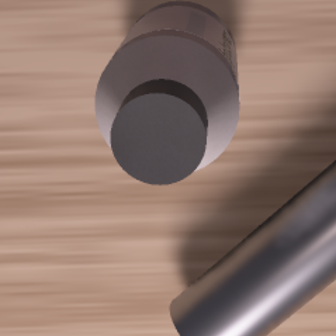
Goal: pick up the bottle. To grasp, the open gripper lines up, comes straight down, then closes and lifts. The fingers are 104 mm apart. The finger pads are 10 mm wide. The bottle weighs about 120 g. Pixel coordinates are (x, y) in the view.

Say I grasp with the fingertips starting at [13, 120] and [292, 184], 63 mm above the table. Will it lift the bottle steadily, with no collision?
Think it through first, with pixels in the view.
Way in: clear.
The fingers overlap it by 28 mm from their tips.
They meet a corner or a slope.
That's too steep for friction to hold.
Answer: No.
